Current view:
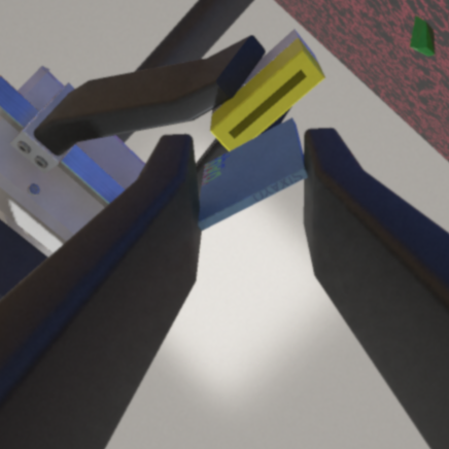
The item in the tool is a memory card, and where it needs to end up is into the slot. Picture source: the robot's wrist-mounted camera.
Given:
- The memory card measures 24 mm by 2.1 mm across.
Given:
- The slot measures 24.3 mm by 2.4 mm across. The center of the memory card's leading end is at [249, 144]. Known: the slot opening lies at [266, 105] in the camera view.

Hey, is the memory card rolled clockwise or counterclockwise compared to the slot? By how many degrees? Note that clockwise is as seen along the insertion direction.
clockwise, 12 degrees

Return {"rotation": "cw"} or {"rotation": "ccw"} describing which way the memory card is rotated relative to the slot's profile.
{"rotation": "cw"}

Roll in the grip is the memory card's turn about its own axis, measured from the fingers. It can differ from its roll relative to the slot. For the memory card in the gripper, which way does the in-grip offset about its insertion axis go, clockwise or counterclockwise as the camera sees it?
counterclockwise

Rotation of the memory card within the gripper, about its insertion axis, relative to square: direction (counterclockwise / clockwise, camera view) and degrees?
counterclockwise, 27°

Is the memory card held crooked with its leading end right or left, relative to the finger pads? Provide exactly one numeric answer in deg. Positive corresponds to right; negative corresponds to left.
0

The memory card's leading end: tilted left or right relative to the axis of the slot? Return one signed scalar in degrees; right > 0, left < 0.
0

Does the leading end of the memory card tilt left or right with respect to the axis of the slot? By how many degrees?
0 degrees

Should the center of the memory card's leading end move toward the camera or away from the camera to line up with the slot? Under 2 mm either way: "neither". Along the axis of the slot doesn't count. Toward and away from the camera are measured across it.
toward

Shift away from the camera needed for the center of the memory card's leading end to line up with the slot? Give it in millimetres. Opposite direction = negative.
-5.0

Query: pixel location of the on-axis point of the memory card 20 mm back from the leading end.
[250, 176]

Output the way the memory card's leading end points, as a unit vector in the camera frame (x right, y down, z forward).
[-0.03, -0.53, 0.85]

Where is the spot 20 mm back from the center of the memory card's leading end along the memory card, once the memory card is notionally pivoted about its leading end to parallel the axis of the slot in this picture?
[251, 178]

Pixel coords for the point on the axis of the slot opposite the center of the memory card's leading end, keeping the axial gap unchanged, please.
[269, 122]

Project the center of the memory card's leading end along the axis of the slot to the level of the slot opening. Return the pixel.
[248, 126]
